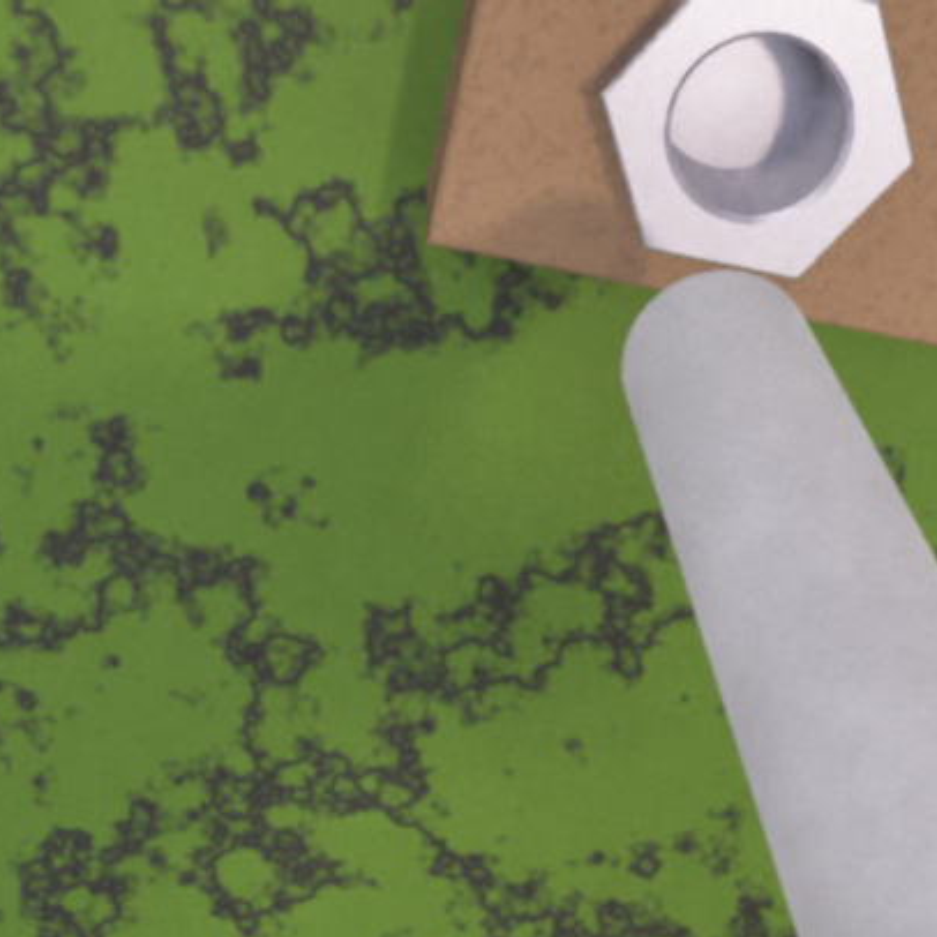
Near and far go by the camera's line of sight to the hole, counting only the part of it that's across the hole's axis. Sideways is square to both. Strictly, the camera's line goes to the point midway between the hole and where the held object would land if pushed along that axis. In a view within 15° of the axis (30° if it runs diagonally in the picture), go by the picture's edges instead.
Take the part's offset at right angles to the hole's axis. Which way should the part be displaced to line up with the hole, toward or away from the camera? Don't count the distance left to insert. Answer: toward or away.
toward

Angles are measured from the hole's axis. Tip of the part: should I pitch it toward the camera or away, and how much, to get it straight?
Away, 2°

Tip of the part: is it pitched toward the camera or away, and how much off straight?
Toward, 2°

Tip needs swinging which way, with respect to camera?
Away from the camera.

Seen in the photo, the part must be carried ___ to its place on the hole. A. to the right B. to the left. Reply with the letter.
A

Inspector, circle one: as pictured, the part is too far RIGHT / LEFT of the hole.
Left
